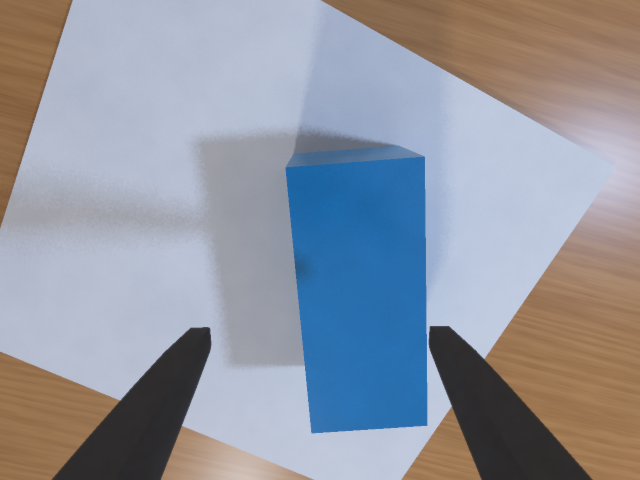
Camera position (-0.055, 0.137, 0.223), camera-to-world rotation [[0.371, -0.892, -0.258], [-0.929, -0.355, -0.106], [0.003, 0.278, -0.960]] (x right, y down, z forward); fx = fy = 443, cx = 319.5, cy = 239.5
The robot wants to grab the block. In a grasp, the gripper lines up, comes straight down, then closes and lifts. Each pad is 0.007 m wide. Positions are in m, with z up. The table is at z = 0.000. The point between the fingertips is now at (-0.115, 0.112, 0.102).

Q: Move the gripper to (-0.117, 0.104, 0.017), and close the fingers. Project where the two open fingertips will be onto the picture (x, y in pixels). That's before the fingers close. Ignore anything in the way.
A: (266, 259) and (401, 259)

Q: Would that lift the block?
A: No
